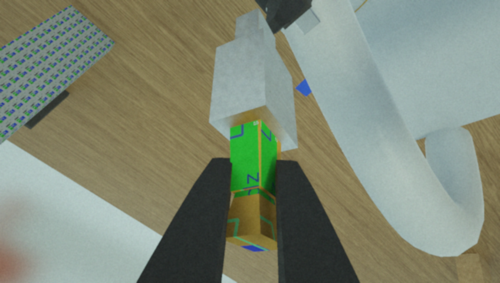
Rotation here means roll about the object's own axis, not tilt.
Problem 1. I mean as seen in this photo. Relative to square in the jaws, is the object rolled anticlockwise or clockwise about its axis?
Anticlockwise
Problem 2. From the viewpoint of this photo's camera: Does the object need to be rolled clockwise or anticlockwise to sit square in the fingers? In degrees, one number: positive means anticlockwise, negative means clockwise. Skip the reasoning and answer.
-28
